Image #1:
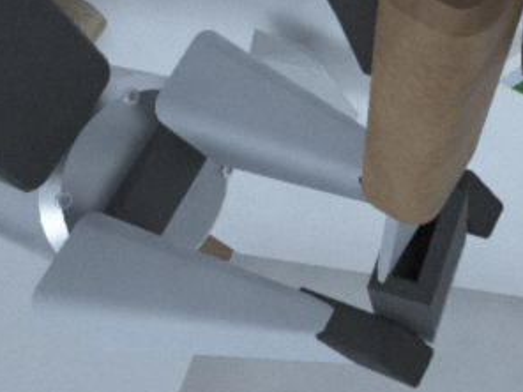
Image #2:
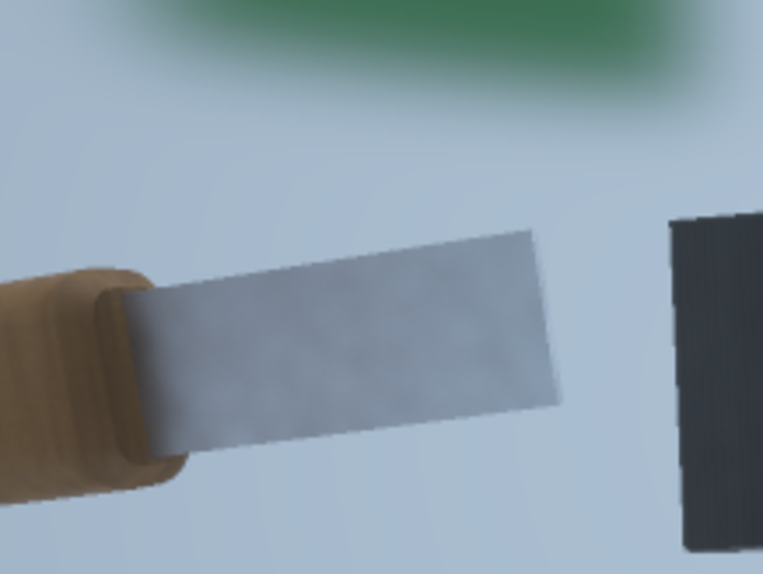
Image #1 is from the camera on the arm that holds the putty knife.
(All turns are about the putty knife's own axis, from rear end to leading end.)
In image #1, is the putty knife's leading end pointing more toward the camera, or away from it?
away
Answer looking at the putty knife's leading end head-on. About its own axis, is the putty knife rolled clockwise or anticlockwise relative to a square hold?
anticlockwise
